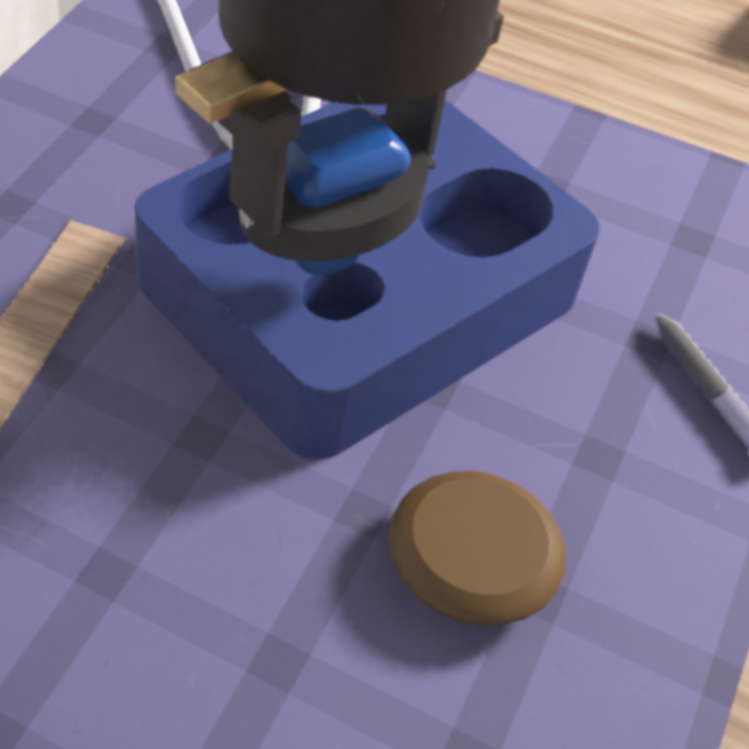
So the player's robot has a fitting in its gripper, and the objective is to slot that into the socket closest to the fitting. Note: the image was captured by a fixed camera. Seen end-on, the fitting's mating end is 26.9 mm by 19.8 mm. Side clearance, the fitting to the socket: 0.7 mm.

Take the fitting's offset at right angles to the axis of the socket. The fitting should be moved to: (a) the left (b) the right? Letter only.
b
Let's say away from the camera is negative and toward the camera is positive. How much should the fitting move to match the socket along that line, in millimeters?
+2 mm
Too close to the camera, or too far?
Too far.
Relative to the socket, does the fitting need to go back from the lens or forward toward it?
Forward toward the lens, 2 mm.
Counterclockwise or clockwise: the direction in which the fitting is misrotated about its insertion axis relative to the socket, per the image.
clockwise
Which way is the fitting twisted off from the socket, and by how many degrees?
Clockwise, 9.7°
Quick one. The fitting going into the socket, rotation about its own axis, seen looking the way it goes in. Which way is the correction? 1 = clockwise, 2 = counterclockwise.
2
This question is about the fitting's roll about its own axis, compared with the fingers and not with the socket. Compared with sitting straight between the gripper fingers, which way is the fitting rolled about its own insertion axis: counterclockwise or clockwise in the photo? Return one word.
clockwise
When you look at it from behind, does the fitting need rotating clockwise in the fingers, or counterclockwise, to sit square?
counterclockwise
